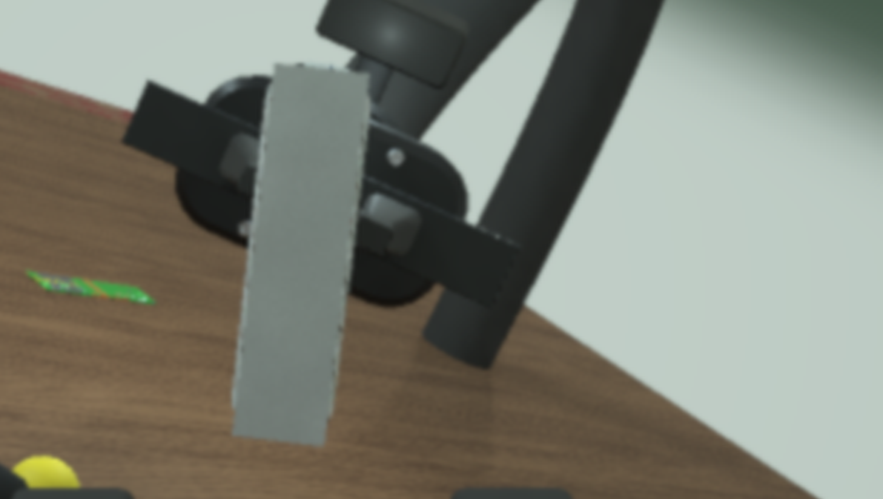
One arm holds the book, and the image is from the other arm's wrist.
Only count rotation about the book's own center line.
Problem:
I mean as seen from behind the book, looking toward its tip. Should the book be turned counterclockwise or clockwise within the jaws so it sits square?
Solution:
counterclockwise
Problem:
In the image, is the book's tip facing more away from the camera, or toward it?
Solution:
toward
